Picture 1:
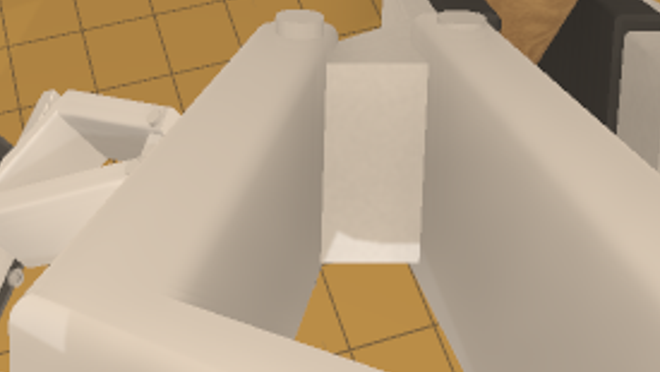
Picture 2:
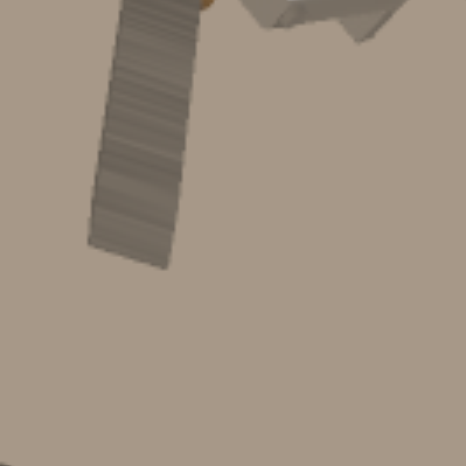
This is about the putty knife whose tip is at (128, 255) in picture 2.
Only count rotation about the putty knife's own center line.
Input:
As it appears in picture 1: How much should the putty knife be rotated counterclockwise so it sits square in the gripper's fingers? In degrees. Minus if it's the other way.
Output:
+4.7
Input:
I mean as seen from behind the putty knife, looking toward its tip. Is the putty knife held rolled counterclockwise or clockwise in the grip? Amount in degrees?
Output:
clockwise, 4.7 degrees
